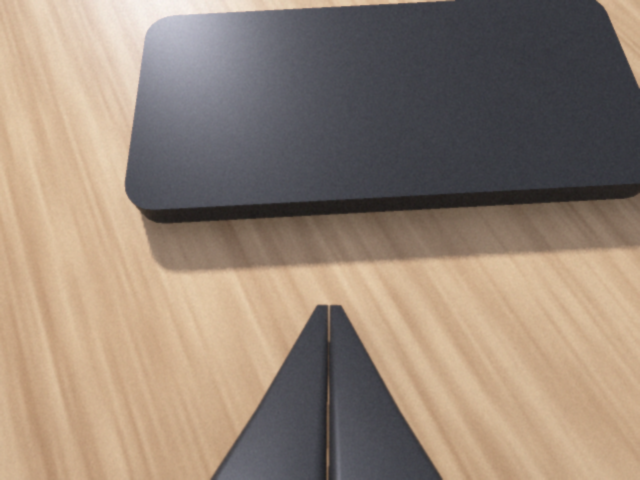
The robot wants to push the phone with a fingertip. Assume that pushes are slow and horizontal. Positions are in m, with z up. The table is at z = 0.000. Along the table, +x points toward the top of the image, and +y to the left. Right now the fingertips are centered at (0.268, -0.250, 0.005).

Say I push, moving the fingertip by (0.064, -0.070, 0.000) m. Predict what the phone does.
It slides, and turns counterclockwise by about 20° (seen from above).
